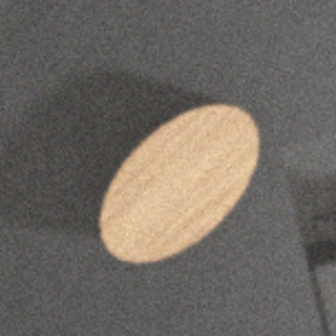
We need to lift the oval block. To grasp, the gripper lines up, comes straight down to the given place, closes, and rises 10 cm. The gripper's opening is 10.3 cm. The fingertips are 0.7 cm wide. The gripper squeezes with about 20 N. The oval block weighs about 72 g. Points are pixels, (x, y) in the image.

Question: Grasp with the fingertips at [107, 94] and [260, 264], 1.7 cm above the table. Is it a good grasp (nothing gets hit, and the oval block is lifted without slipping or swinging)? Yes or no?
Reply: Yes
